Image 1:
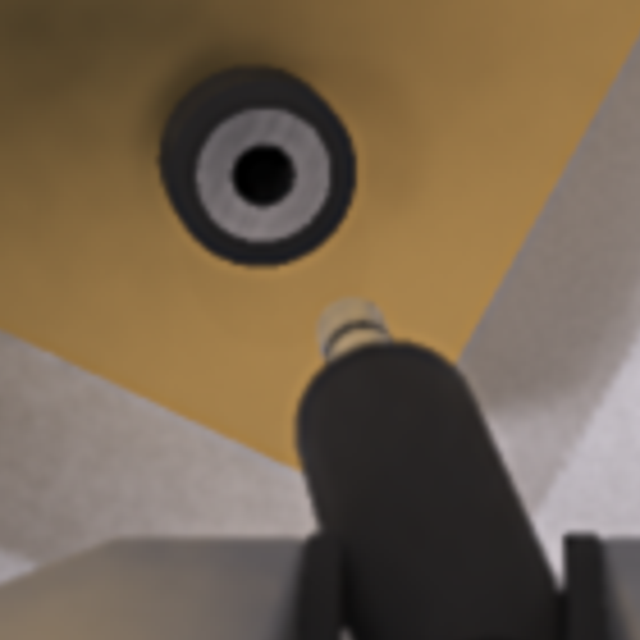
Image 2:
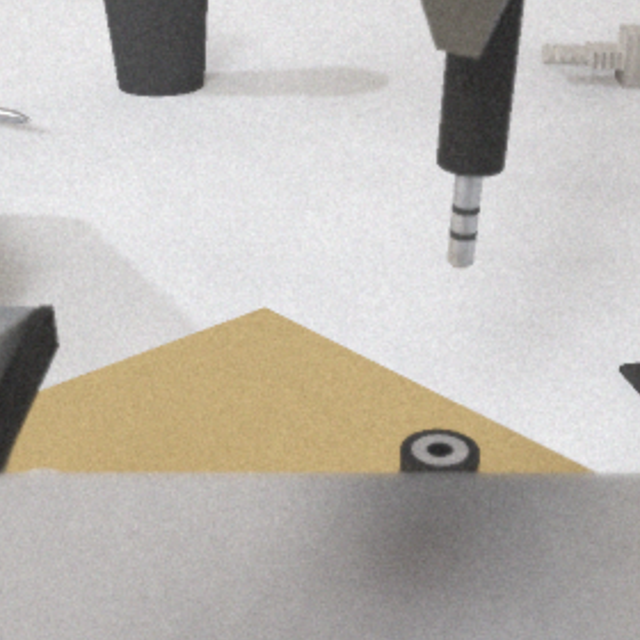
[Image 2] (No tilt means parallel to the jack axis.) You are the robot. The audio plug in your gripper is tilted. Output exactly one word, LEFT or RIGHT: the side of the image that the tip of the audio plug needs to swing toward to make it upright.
RIGHT
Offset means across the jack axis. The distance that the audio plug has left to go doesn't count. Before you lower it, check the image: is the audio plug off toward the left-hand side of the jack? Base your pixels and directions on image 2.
No
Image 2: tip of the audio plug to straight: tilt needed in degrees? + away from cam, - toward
-4°
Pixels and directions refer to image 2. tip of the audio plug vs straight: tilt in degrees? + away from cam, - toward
+4°
